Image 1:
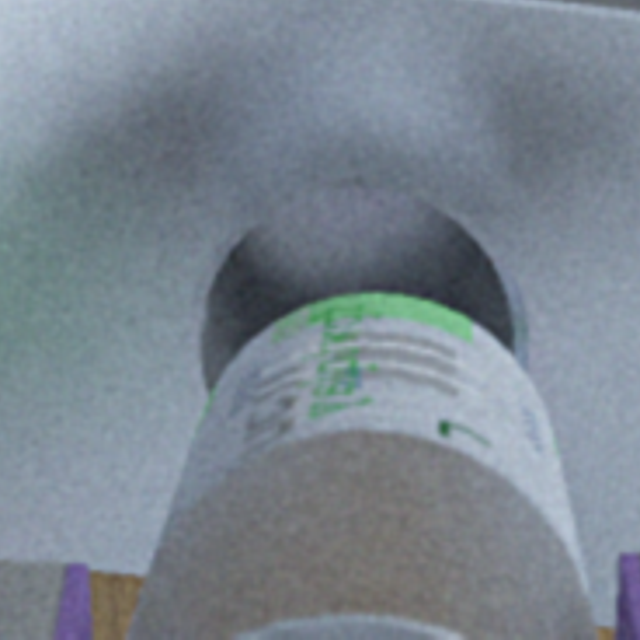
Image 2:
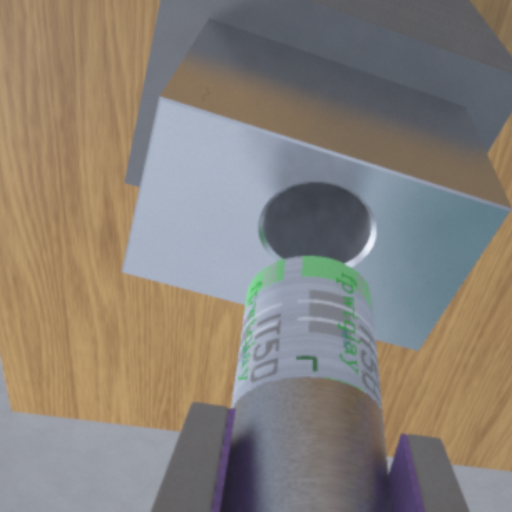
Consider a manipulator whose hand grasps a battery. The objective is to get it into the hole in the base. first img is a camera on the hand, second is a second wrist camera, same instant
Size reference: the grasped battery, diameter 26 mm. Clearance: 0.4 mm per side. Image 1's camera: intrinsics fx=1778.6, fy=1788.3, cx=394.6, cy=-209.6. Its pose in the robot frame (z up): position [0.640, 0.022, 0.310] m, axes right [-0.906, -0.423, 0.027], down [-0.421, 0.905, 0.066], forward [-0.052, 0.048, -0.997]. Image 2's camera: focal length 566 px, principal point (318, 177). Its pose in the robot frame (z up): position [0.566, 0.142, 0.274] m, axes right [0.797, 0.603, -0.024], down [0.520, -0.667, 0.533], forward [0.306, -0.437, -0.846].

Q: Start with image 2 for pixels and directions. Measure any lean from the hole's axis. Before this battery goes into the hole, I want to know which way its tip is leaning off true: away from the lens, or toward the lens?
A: Toward the lens
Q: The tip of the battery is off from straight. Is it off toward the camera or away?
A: toward
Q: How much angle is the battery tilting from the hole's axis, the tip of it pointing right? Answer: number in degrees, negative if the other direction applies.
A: -1
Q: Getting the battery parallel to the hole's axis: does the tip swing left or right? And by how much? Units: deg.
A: right, 1°
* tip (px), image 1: (374, 477)
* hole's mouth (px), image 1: (357, 348)
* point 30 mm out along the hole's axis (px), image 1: (360, 517)
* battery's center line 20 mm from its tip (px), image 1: (367, 605)
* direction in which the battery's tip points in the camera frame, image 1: [0.01, 0.00, 1.00]
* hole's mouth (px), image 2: (317, 230)
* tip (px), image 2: (309, 299)
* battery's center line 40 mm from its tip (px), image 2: (305, 501)
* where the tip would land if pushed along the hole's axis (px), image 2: (312, 229)
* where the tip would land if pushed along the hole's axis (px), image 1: (370, 349)
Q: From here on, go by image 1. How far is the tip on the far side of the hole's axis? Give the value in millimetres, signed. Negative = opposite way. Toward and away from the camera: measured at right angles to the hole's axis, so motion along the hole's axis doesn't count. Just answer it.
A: 0.1
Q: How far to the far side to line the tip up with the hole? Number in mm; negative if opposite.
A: -0.1
